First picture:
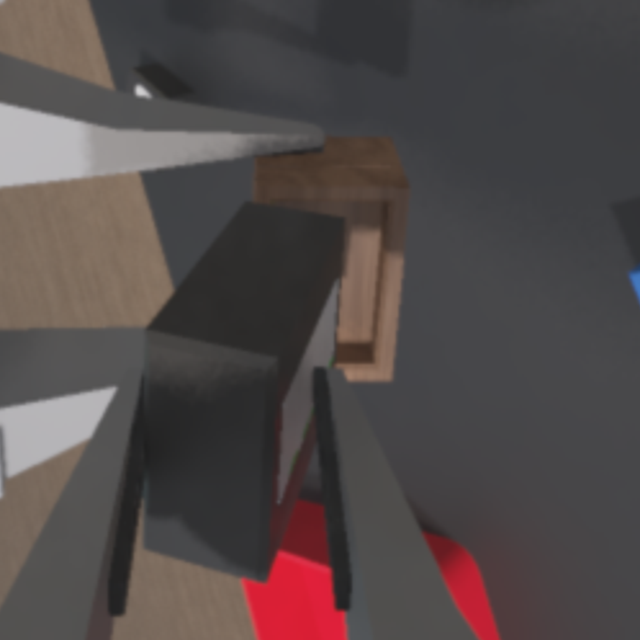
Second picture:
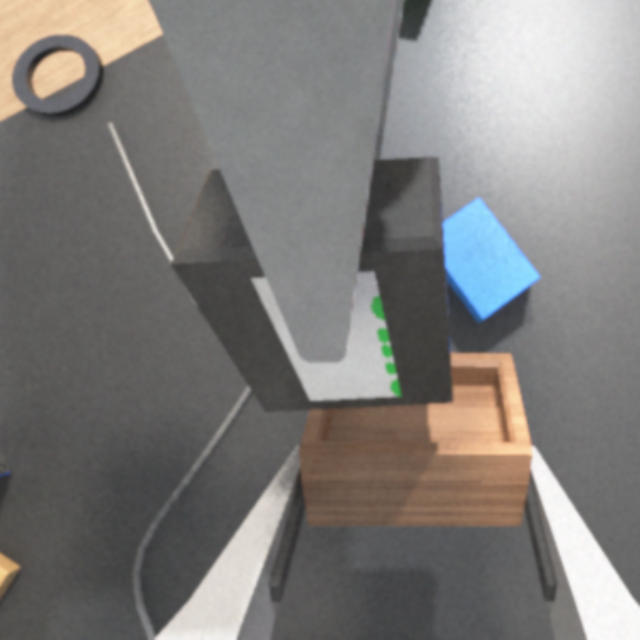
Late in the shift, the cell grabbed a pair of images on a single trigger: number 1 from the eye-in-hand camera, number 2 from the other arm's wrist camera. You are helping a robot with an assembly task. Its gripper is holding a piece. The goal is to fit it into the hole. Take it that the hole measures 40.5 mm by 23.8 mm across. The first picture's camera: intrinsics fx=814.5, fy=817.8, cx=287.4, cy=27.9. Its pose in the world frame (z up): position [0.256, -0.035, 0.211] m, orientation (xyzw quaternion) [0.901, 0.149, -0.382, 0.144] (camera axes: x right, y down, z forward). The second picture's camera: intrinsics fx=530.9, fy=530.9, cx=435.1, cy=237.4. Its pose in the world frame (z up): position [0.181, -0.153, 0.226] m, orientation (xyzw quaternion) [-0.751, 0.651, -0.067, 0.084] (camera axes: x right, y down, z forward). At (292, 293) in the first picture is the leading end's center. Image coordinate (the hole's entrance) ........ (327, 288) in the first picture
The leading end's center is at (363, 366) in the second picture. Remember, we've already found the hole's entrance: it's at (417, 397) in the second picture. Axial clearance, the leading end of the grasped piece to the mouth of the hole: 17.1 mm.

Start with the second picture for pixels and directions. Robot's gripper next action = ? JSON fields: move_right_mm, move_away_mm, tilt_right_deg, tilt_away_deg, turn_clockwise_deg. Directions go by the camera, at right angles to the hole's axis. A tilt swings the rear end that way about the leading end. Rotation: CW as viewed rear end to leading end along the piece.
{"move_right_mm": 11.6, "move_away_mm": 8.1, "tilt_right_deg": 6, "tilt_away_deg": 18, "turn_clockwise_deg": 0}

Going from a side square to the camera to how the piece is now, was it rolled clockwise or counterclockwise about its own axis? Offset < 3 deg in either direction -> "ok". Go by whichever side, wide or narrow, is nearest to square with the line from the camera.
clockwise

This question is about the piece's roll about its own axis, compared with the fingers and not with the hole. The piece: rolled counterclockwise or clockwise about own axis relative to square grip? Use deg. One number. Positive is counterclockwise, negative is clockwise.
-0.9
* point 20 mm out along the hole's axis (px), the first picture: (336, 353)
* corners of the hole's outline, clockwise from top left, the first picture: (274, 203), (389, 204), (375, 366), (268, 366)
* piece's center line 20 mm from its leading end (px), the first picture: (260, 355)
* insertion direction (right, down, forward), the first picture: [-0.05, -0.31, 0.95]
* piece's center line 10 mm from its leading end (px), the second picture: (355, 339)
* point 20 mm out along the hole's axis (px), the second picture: (418, 328)
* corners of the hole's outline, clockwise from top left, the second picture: (337, 362), (497, 363), (511, 439), (321, 437)
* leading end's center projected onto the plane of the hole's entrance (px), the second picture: (366, 426)
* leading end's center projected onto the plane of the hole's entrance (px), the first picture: (287, 242)
